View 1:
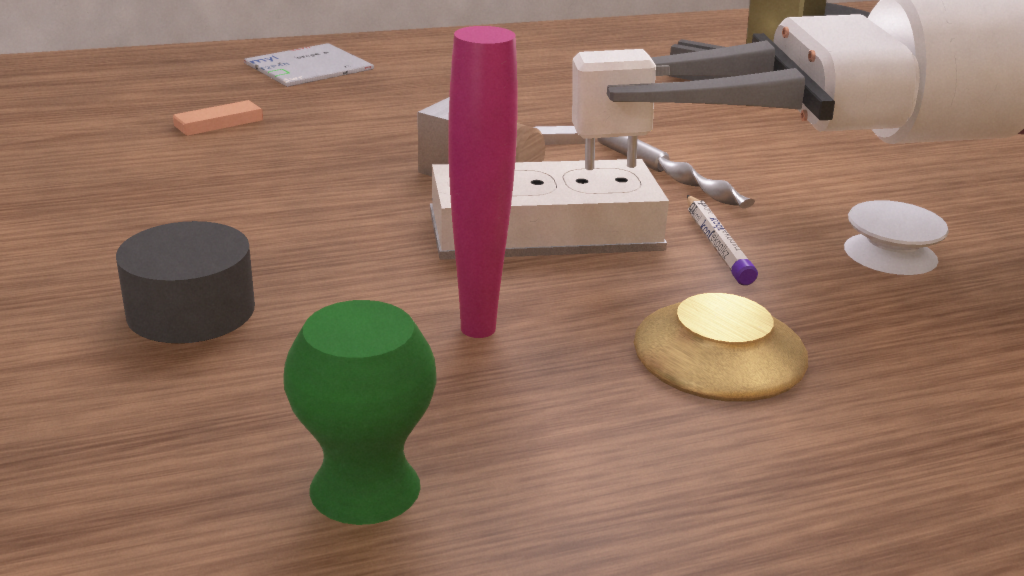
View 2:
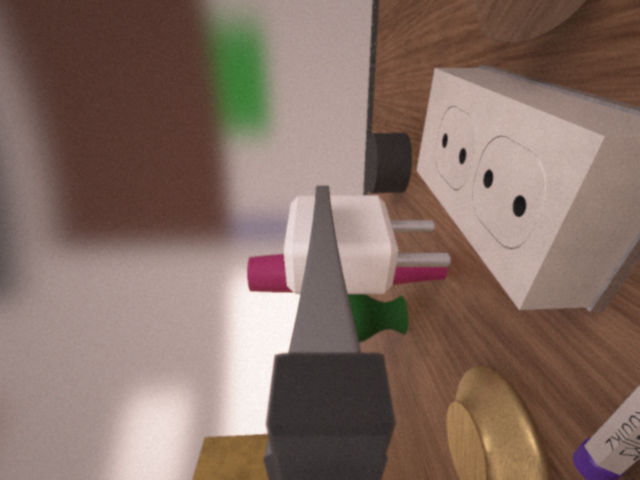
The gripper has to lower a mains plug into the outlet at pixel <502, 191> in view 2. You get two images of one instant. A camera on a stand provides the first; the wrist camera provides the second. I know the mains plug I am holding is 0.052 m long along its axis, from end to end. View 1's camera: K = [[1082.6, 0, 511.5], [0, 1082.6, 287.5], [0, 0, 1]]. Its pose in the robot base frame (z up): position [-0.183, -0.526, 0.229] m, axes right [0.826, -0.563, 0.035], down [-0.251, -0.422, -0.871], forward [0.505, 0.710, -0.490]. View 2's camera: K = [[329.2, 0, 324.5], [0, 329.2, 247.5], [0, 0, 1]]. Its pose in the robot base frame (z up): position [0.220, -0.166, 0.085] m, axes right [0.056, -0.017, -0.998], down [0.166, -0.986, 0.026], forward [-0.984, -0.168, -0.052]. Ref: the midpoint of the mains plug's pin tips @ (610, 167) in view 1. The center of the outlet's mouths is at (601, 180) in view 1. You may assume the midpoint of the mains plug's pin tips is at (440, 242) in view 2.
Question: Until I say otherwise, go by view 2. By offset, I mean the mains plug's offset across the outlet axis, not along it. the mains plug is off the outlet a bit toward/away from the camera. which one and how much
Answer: away, 11.1 mm
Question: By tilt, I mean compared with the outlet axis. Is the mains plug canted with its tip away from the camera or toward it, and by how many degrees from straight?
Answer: Tip toward the camera, 3°
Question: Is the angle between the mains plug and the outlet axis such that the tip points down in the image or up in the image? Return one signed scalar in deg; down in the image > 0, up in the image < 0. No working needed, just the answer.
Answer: 1
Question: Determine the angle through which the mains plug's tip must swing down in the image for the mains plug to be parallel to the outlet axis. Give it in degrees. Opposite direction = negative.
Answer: -1
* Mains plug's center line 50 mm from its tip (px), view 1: (613, 59)
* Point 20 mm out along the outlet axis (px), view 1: (605, 140)
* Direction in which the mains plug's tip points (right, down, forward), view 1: [0.02, 0.86, 0.50]
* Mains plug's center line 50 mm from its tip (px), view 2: (293, 242)
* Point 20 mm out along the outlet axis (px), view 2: (438, 192)
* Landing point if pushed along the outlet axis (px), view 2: (482, 241)
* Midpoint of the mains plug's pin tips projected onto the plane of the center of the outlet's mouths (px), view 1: (608, 197)
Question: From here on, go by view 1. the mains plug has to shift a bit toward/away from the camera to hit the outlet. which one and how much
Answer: away, 19.0 mm
